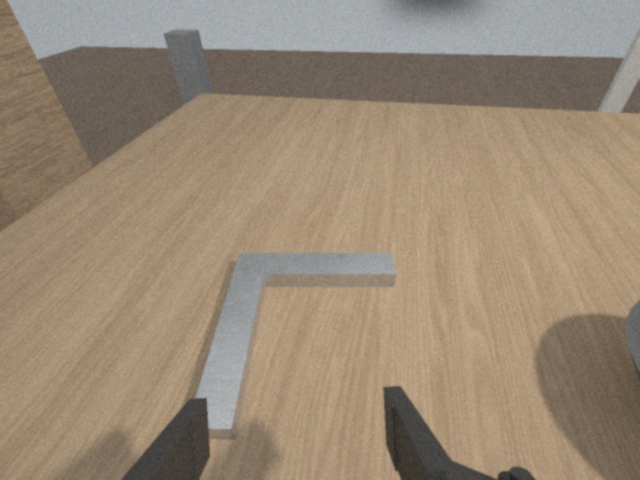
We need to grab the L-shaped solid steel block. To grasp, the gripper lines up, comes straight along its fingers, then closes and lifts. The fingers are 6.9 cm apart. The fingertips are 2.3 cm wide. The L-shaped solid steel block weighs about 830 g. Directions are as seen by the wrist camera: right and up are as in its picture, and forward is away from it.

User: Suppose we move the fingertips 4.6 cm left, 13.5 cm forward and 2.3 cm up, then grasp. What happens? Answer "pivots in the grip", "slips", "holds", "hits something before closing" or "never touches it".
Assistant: holds
